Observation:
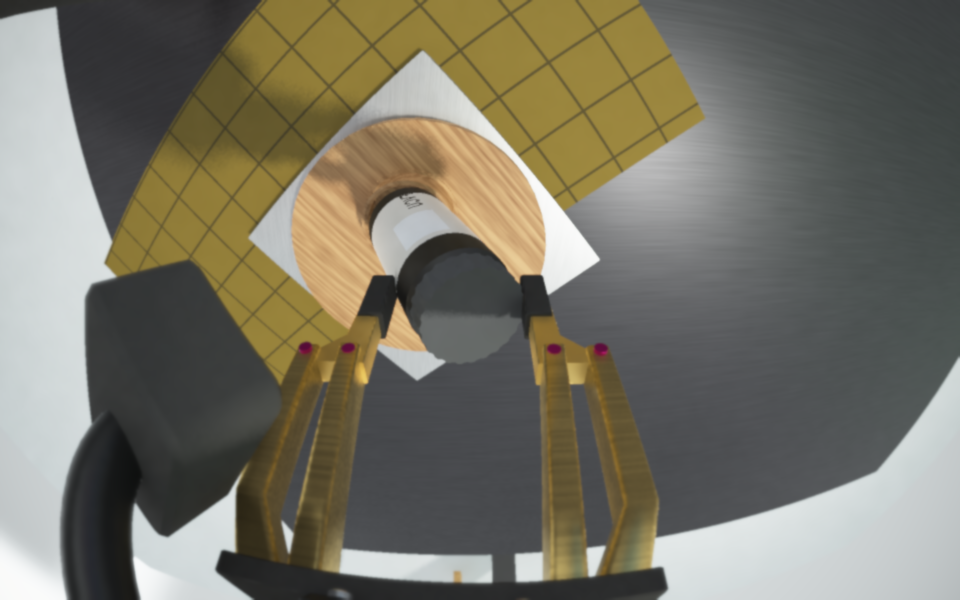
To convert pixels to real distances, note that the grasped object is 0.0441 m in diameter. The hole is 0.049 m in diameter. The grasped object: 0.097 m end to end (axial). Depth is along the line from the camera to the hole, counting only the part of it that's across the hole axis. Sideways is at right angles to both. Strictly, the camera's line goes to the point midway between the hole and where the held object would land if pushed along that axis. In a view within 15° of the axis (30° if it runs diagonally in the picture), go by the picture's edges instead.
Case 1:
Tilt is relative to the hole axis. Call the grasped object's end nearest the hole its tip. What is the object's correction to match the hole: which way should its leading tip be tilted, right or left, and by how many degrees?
Right, 21 degrees

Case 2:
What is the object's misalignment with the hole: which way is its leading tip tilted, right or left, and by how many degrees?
Left, 21 degrees

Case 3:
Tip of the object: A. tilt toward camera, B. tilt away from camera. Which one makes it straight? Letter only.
A

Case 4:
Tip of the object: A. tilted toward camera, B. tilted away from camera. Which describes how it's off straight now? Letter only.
B

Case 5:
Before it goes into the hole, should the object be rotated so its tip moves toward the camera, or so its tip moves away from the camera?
It should be rotated so its tip moves toward the camera.

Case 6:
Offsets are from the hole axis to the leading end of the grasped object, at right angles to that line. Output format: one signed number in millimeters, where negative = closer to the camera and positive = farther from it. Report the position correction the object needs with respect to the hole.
8.8

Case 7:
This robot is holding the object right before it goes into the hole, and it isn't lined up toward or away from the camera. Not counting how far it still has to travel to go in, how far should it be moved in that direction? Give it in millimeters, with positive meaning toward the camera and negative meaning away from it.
-8.8 mm

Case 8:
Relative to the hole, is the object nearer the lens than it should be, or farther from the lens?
Nearer
